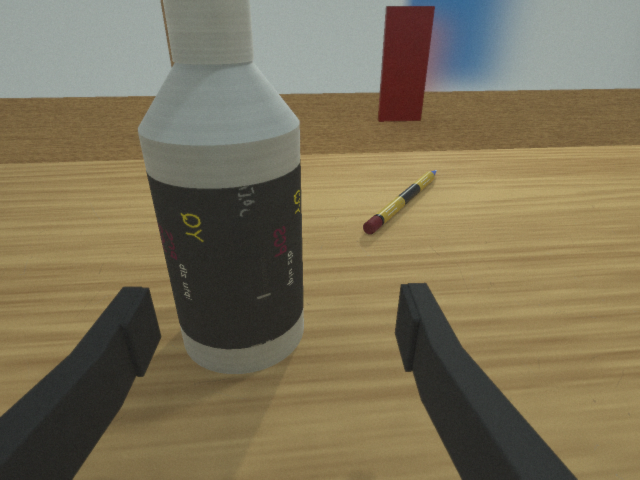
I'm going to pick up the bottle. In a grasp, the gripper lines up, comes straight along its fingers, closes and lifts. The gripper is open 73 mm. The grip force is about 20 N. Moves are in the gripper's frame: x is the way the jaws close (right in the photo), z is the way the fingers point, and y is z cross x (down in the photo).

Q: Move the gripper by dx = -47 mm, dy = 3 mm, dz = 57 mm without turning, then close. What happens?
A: A finger hits the bottle on the way in.

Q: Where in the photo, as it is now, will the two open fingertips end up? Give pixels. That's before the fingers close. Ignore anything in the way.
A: (88, 231) and (261, 229)

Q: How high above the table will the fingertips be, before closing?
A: 58 mm
